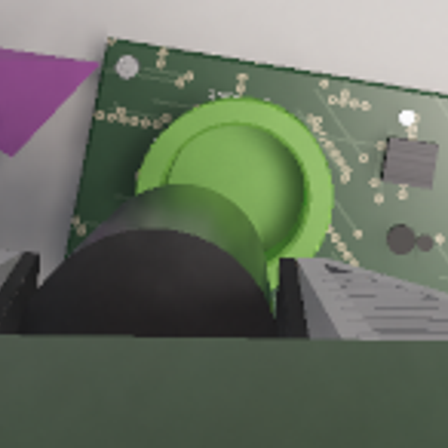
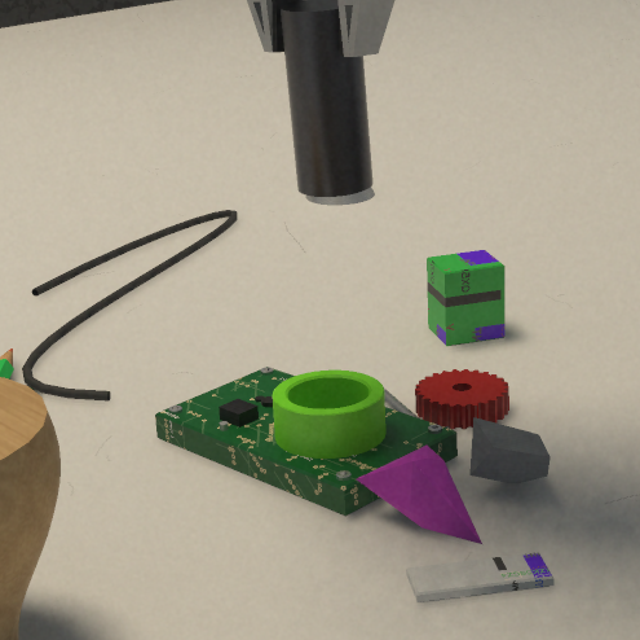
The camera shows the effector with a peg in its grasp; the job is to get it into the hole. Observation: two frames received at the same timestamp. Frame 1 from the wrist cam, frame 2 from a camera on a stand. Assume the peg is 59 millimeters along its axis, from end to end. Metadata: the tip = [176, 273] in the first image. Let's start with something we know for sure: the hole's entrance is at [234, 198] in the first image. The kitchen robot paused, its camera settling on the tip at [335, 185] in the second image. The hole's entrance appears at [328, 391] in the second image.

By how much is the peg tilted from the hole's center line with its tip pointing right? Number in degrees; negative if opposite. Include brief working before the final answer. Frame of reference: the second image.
Tip at [335, 185]
50 mm back along its center line: [322, 33]
If it were straight, that would be at [328, 32]
The difference has a component of 6.1 px left
At about 3.16 px/mm, that's 6.1 / 3.16 = 1.9 mm
Its rear end leans asin(1.9 / 50) = 2° that way, so its tip points right
Final answer: +2
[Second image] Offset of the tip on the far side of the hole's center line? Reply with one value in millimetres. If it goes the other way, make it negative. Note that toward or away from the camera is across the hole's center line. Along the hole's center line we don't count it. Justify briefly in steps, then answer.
Tip at [335, 185], hole at [328, 391]
Gap along the axis ≈ 74.2 mm
Pushed straight in, it lands at [345, 392]
Its miss has a component of 2.5 px towards the camera
Scale that way ≈ 1.14 px/mm
Offset = 2.5 / 1.14 = 2.2 mm
Final answer: -2.2
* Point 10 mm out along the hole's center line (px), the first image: [233, 204]
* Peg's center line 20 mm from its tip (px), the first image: [169, 296]
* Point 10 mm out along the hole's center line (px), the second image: [326, 364]
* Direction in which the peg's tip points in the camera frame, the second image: [0.08, 0.92, 0.39]
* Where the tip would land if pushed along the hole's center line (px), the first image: [203, 207]
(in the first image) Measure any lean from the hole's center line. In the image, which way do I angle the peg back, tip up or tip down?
Tip up
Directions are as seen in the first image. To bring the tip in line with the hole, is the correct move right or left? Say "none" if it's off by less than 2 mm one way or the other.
Right
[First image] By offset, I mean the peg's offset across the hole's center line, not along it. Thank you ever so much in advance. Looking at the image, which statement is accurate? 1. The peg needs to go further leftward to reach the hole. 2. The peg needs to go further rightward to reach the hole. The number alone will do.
2
